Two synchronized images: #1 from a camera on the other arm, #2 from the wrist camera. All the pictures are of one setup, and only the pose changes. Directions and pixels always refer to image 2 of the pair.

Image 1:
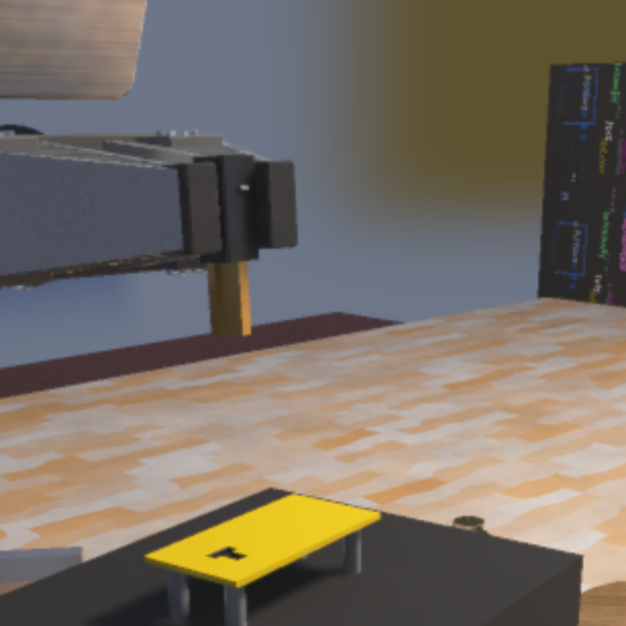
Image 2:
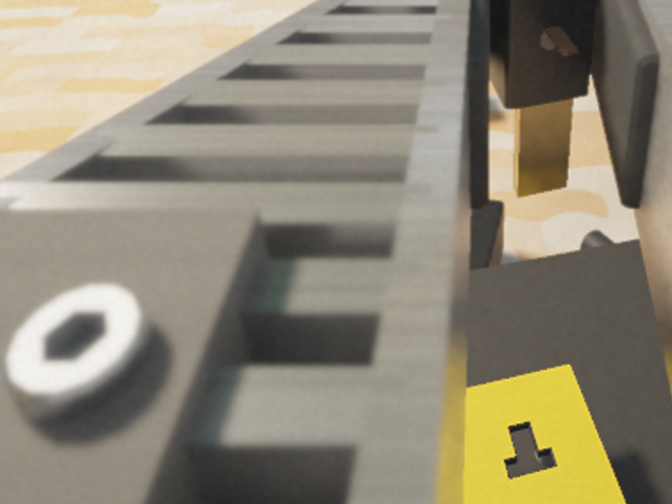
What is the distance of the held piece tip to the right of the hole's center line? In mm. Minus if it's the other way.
-1.0
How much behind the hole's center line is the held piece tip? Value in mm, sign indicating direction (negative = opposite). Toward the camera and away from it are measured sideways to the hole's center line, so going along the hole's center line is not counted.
4.4
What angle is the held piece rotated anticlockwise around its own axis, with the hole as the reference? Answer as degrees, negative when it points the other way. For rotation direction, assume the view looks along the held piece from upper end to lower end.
2
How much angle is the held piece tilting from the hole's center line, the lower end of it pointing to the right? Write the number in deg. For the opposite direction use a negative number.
0
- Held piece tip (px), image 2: [533, 175]

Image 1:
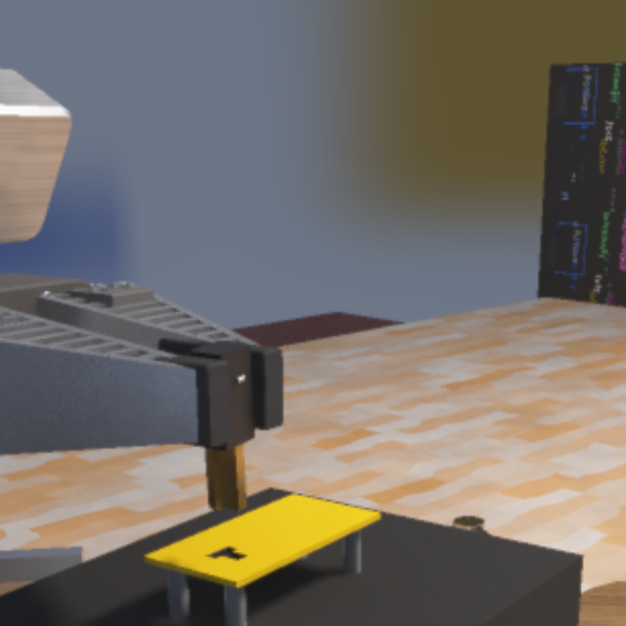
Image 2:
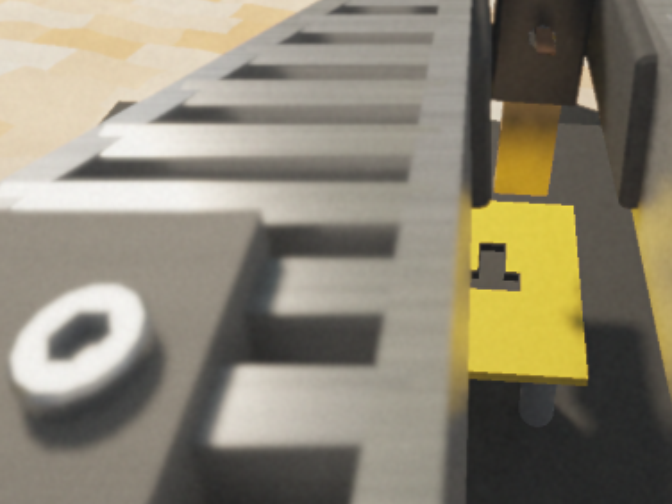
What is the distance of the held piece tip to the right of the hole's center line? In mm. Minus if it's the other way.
3.3
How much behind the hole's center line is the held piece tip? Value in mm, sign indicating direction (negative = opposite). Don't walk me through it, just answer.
3.8
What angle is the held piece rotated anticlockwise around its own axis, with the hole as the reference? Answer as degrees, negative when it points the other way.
3
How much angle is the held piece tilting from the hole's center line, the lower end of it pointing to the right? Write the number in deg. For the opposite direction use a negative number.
-3
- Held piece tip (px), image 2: [519, 176]
